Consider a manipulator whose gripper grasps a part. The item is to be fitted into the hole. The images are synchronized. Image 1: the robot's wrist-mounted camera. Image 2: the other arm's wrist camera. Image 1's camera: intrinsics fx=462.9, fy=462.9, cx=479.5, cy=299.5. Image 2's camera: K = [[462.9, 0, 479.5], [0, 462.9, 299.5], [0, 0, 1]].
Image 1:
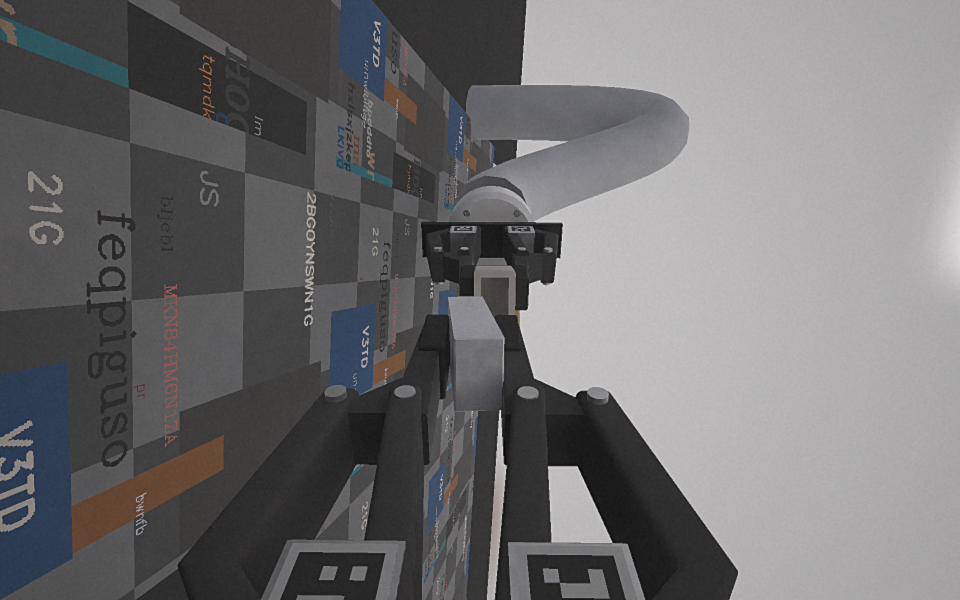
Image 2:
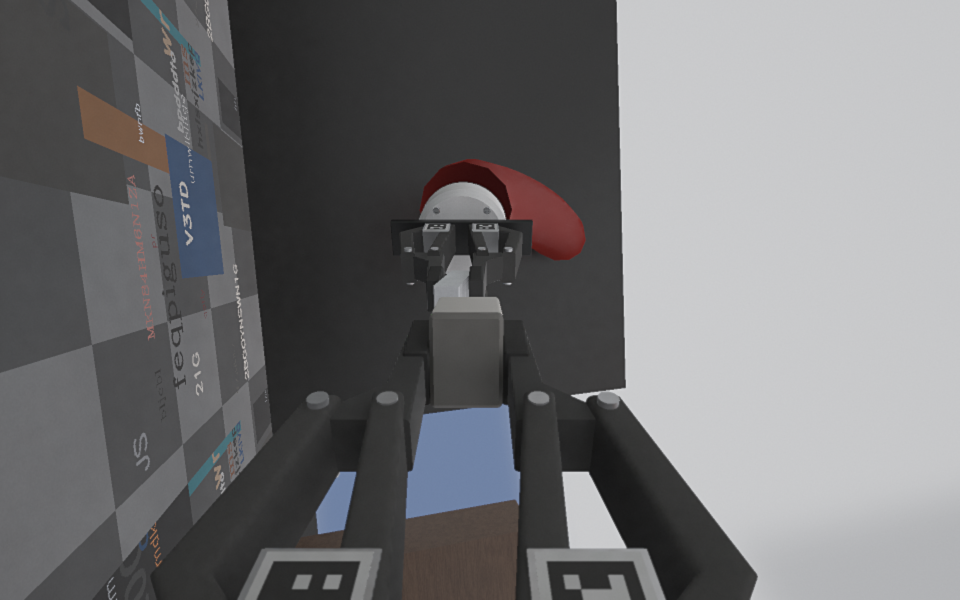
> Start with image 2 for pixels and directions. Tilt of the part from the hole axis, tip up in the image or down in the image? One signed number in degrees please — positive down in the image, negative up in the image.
2
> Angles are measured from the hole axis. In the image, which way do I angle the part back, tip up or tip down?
Tip up
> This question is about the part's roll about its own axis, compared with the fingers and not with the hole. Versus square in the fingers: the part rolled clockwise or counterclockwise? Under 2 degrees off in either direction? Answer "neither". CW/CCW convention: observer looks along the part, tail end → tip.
neither
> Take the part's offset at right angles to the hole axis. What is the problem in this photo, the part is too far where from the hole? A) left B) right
A
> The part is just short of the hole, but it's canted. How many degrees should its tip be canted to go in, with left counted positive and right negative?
-6°
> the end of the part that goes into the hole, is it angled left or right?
left
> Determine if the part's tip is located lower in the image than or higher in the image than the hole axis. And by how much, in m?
0.0007 m lower
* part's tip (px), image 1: [465, 322]
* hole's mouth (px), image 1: [494, 298]
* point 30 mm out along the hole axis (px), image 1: [496, 309]
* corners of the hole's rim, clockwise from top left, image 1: [480, 277], [508, 277], [508, 318], [480, 318]
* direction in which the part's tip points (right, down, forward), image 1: [-0.09, -0.19, 0.98]
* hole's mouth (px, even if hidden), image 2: [468, 336]
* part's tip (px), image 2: [446, 306]
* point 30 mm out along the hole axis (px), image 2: [470, 317]
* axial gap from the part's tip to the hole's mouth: 0.0588 m
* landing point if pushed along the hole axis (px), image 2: [433, 338]
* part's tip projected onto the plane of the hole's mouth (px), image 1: [470, 296]
